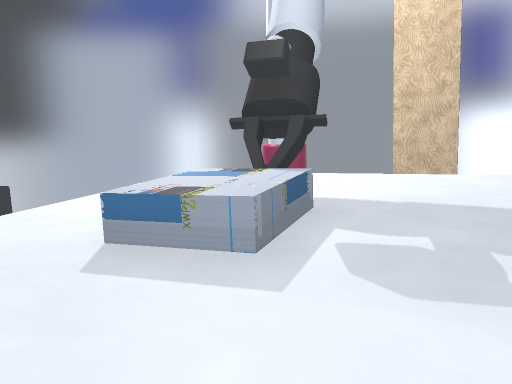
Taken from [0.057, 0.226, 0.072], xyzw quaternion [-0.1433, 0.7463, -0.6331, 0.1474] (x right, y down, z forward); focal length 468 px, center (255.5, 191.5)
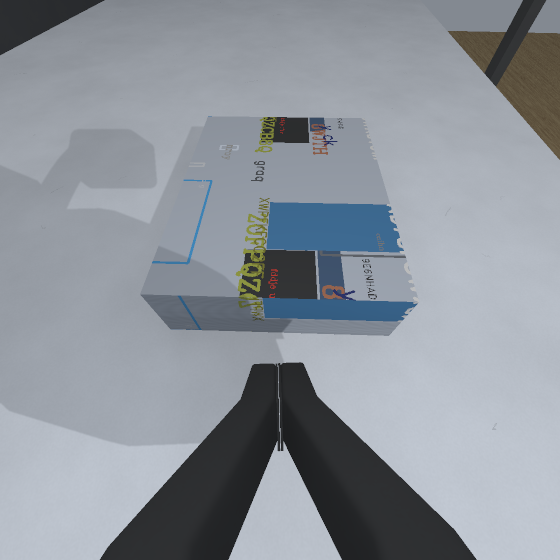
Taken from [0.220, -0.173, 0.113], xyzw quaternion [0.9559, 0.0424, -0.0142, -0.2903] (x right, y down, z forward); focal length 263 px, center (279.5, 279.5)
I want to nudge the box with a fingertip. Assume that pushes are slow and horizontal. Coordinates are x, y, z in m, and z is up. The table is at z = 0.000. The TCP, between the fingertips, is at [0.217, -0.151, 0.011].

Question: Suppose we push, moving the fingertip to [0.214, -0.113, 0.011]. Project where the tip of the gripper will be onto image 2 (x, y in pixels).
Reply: [280, 295]

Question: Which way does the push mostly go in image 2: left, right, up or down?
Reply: up

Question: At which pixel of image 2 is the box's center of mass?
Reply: [282, 207]

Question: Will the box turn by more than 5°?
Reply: No

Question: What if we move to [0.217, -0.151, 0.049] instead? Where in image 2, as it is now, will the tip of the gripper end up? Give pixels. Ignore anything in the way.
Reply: [277, 349]

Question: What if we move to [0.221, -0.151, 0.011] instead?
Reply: [289, 385]

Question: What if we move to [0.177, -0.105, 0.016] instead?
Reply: [201, 267]

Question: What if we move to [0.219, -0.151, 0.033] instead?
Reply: [284, 368]
